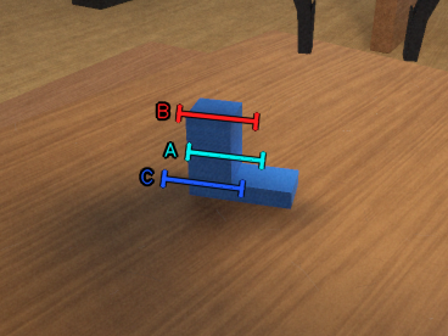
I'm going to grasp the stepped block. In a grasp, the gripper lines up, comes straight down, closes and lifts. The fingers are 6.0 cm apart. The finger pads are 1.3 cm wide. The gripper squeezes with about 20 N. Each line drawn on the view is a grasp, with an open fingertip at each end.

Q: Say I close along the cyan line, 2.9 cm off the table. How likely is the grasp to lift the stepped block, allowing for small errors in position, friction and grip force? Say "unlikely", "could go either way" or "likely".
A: likely
